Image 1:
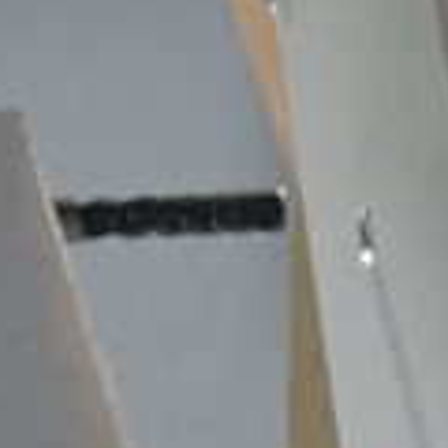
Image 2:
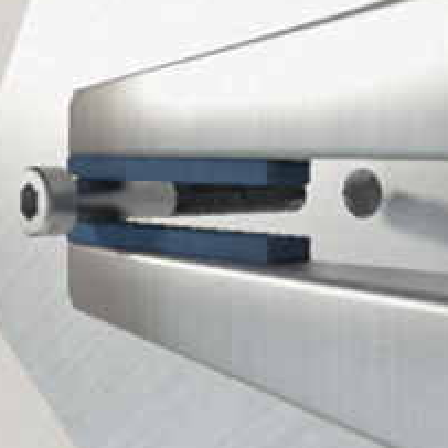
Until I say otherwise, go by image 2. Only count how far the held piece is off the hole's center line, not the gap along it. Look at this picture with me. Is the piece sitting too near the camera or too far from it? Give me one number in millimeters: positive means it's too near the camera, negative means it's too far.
-3.6 mm

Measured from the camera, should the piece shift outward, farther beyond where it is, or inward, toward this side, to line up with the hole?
Inward
